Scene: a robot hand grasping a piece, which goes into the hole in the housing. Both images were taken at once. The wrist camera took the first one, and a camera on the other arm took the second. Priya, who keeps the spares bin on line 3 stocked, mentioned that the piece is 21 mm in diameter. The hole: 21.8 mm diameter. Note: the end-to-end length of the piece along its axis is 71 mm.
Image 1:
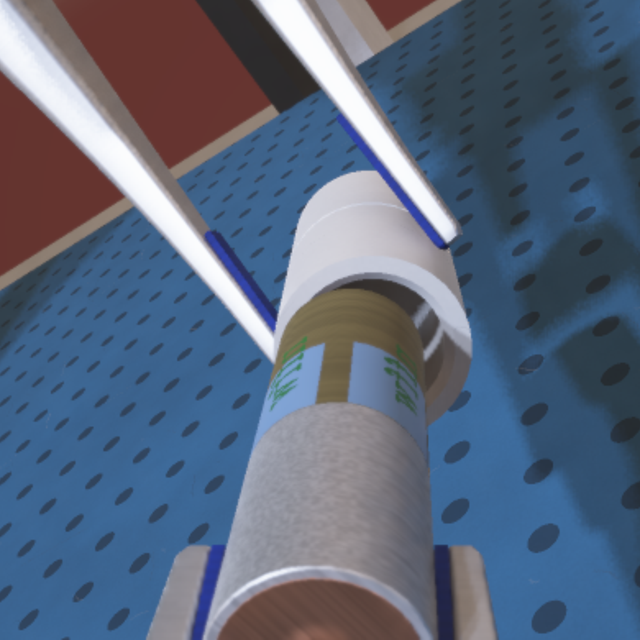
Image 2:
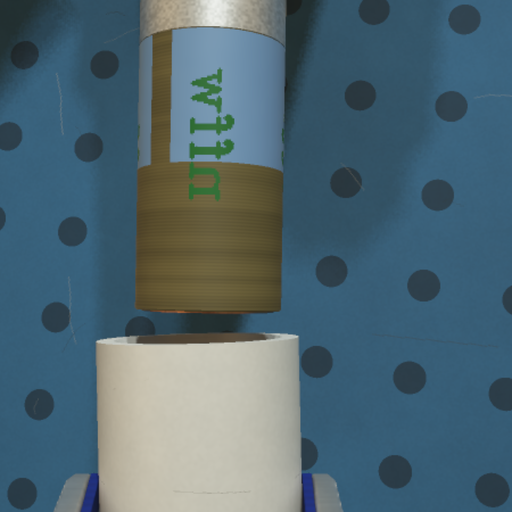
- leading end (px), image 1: (351, 355)
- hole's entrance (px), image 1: (372, 351)
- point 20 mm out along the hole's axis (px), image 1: (373, 407)
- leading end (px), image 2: (208, 311)
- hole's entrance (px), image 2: (198, 338)
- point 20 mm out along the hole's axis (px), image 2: (195, 202)
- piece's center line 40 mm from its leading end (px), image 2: (212, 34)
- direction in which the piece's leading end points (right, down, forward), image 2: [-0.02, 1.00, -0.01]
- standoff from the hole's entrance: 0.004 m
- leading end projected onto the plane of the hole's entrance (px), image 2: (208, 339)
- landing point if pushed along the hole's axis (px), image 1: (351, 345)
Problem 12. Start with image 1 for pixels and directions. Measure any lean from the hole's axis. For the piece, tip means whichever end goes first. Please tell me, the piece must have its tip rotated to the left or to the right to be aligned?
To the left.
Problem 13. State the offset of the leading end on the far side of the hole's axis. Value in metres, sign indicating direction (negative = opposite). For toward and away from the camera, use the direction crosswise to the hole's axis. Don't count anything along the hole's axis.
-0.001
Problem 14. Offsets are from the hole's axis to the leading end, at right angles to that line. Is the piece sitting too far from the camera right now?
No
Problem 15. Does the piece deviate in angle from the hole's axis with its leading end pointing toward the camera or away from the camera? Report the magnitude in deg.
toward, 1 deg
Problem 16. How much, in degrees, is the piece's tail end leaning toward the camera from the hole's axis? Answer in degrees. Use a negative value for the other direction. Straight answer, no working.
-1
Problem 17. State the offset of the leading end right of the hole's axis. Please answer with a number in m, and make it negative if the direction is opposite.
-0.003
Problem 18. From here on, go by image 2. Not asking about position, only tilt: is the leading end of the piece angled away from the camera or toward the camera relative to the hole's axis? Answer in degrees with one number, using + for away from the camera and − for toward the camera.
0
